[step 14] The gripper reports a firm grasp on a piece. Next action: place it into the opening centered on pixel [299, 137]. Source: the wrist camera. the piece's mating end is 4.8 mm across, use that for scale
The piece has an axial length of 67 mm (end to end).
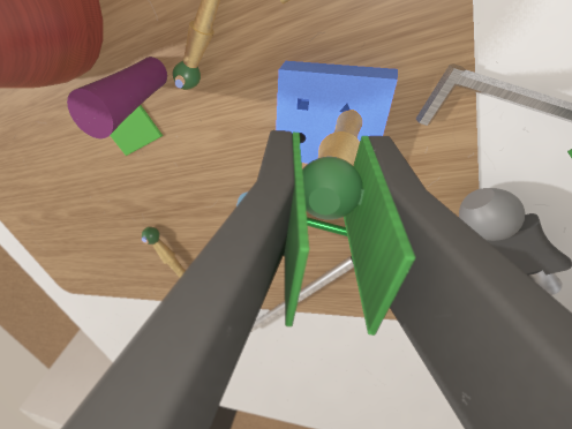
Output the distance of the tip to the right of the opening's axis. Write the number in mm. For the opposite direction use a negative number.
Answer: 16
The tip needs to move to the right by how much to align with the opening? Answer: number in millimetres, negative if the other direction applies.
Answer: -16
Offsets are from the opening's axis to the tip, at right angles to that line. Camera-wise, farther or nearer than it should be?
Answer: Nearer
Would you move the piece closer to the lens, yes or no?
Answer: No
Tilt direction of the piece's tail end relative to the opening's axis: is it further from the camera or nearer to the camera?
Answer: Nearer
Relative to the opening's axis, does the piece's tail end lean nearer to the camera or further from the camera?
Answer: Nearer
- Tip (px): (351,116)
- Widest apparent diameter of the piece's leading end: 15 px
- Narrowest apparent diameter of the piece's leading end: 14 px
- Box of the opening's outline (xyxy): [293, 132, 306, 143]
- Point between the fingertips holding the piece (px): (321,172)
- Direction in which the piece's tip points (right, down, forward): [0.37, -0.44, 0.82]
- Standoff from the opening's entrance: 19 mm
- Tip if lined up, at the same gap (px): (289,160)
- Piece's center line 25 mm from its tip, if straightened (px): (341,152)
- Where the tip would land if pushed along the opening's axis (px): (357,95)
